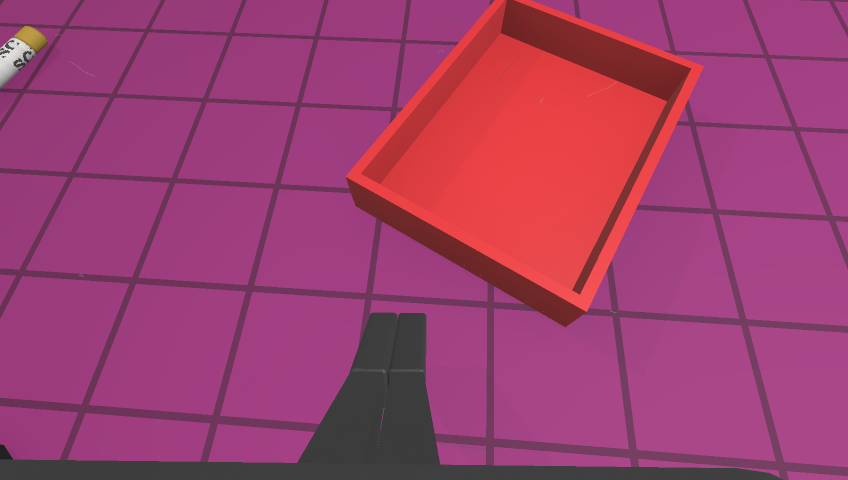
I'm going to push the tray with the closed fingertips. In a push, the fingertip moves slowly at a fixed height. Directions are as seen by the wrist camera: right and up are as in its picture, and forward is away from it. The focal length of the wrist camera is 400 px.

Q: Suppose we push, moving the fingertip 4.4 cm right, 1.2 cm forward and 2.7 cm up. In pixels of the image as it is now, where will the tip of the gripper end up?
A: (524, 242)

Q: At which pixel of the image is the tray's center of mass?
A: (527, 142)

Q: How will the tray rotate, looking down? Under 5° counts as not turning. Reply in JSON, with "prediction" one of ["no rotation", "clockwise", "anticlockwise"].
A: {"prediction": "anticlockwise"}
